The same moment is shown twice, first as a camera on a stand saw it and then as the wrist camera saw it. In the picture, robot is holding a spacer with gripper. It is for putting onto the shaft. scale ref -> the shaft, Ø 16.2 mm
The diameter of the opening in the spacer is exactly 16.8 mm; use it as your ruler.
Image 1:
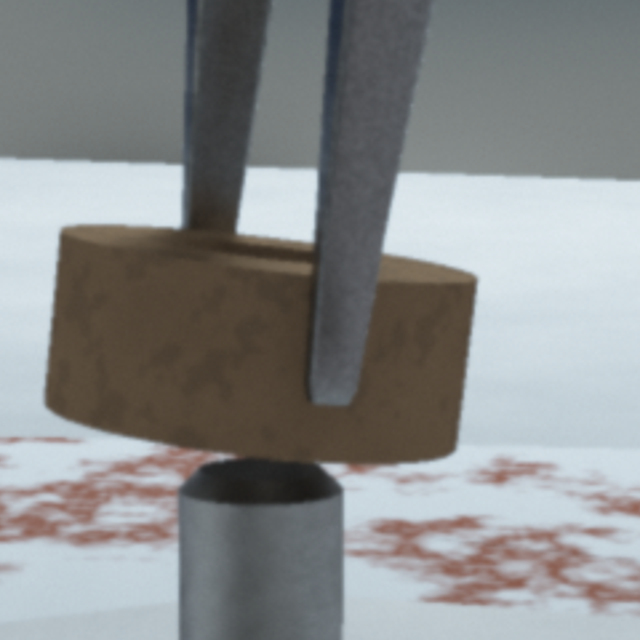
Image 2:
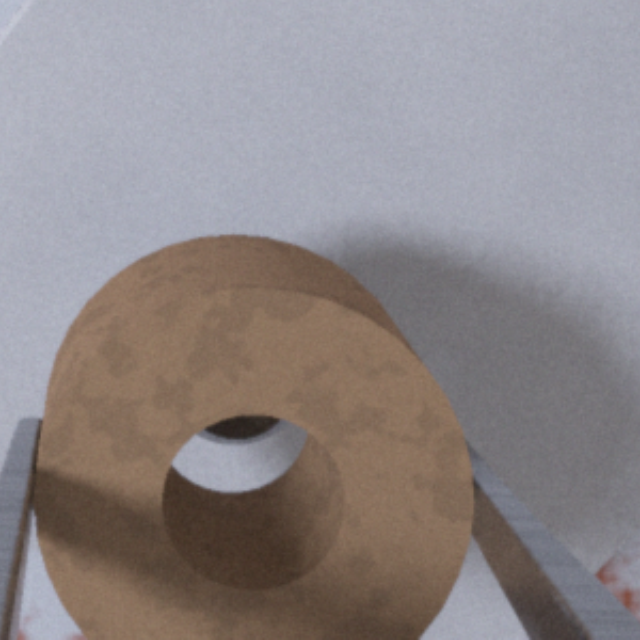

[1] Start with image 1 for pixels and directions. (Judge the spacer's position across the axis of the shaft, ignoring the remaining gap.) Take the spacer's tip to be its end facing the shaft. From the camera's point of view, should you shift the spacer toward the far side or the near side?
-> The near side
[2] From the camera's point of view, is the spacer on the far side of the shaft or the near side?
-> The far side
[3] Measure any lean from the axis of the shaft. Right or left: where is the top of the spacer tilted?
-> right
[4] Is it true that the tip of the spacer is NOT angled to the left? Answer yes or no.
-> no
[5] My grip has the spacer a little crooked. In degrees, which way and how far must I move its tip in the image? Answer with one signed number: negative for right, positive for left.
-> -6.5°
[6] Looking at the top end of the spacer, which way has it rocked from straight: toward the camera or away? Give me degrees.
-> Away from the camera, 2.0°
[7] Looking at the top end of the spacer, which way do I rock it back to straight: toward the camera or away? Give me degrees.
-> Toward the camera, 2.0°
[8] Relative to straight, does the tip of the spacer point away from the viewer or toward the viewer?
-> toward
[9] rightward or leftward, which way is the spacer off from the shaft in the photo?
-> leftward
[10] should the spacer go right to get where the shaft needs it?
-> yes
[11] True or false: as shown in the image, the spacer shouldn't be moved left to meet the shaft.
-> True
